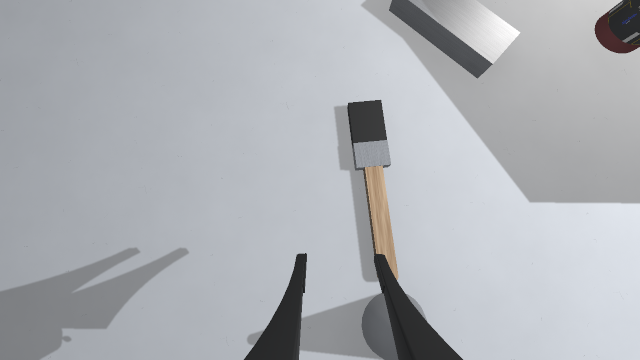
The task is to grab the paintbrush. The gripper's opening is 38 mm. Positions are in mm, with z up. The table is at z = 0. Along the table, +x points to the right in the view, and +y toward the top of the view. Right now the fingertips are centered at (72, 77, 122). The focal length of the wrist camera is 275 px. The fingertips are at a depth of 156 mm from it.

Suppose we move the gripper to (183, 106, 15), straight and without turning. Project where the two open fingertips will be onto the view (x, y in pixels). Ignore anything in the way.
(426, 215) and (466, 215)

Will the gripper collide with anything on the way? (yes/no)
no

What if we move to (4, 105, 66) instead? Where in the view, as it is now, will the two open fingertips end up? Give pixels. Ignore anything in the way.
(224, 213) and (273, 213)

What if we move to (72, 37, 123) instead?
(306, 333) and (376, 334)

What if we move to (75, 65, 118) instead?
(313, 277) and (379, 277)
